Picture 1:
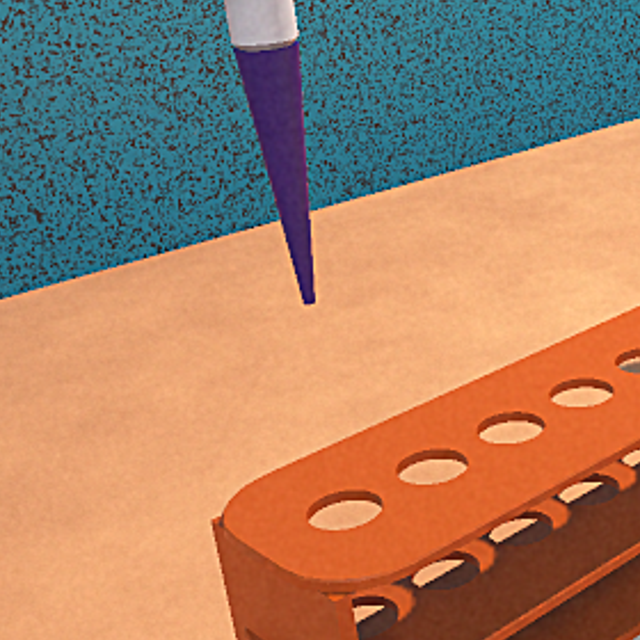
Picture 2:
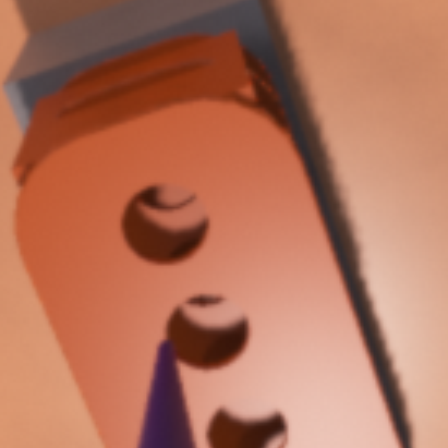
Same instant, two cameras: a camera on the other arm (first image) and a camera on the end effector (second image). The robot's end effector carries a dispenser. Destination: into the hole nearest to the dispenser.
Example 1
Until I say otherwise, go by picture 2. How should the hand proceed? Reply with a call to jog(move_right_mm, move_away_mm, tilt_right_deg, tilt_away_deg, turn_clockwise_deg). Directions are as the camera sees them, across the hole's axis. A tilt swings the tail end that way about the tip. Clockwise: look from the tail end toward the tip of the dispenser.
jog(0.0, 0.2, 0, 0, 0)
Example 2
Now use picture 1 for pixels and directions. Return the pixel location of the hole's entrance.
(344, 509)
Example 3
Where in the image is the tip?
(309, 302)
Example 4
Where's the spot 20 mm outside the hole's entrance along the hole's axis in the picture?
(327, 405)
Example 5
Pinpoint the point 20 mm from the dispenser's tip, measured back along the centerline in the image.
(289, 181)
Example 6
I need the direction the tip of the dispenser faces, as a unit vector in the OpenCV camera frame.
[0.07, 0.91, 0.40]
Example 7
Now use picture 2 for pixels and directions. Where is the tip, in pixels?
(166, 346)
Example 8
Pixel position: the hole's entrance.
(165, 224)
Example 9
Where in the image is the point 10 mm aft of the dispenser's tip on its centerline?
(166, 390)
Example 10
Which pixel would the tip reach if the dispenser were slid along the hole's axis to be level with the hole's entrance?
(165, 223)
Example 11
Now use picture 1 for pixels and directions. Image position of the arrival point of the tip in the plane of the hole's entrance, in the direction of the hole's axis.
(343, 509)
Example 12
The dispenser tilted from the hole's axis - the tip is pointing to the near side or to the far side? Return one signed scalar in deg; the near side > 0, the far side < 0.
0
